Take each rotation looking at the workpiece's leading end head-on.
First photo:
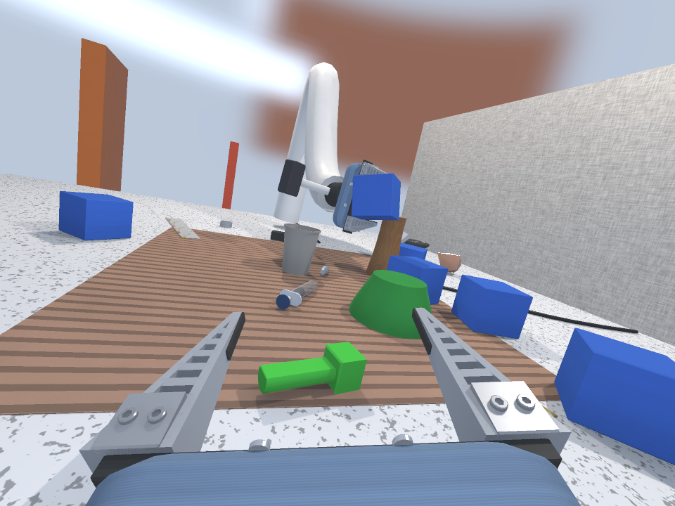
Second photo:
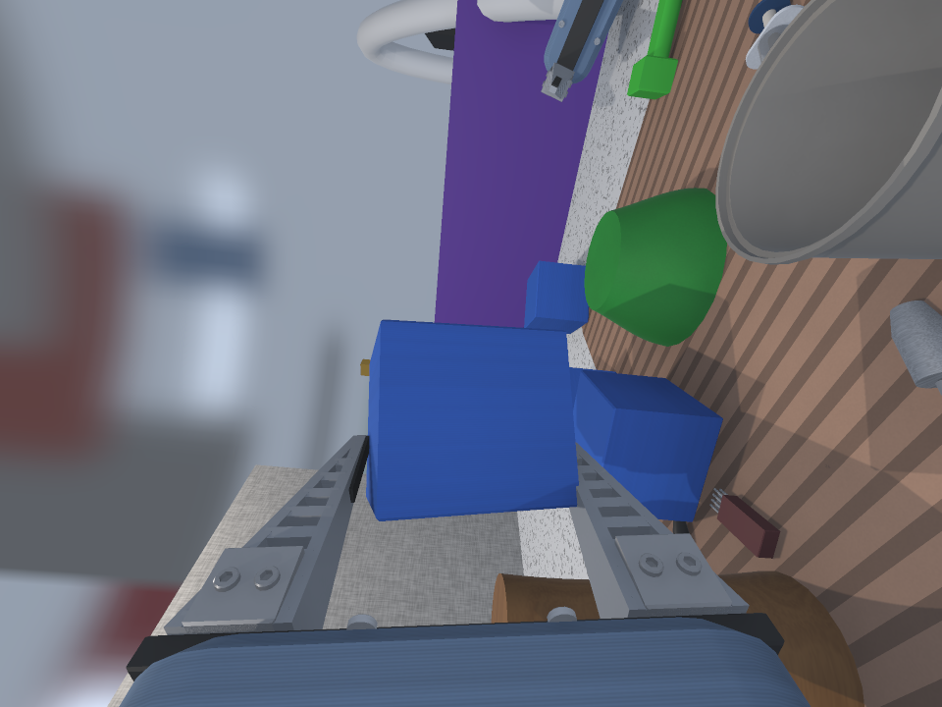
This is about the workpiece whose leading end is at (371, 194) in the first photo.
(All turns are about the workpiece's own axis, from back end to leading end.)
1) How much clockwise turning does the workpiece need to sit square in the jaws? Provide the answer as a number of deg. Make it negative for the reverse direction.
15
